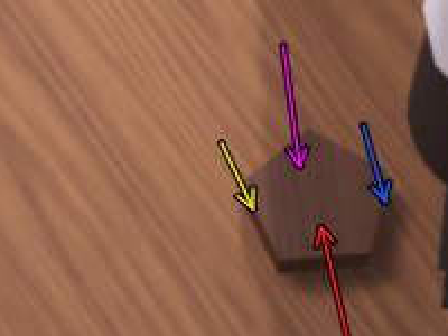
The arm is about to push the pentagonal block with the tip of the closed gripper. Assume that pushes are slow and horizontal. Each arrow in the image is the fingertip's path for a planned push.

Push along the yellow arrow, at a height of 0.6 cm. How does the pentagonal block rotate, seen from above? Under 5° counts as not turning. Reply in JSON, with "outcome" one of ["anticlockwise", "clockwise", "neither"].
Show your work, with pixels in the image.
The push goes from (221, 142) to (252, 208).
In the image, it goes mostly down.
The center of mass is at (315, 205).
The push's line passes left of the center of mass.
Pushing down, left of the center of mass, turns it counterclockwise.
Answer: {"outcome": "anticlockwise"}
